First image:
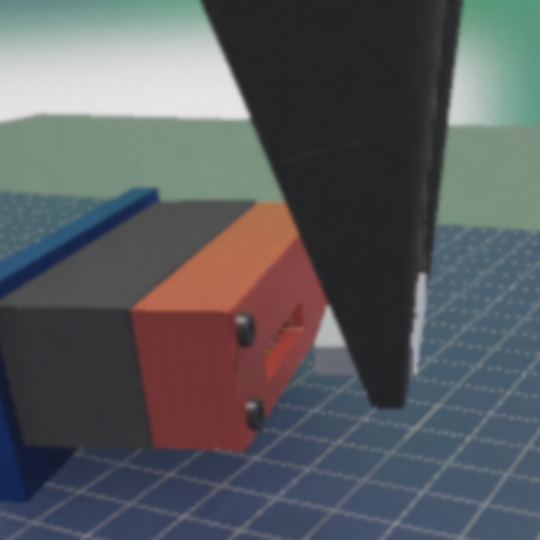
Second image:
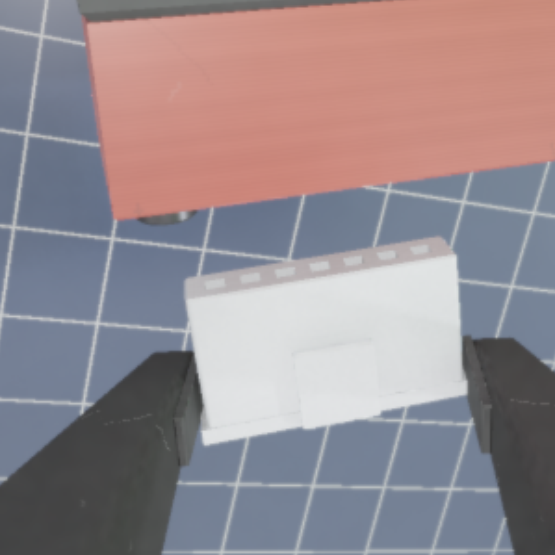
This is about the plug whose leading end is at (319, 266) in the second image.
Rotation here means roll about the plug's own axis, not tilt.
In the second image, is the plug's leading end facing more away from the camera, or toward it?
toward
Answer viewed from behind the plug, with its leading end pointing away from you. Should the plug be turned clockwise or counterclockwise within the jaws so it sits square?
counterclockwise
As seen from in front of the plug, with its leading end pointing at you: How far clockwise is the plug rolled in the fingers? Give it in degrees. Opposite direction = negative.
-10
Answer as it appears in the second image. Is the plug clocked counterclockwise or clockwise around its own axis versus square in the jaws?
counterclockwise
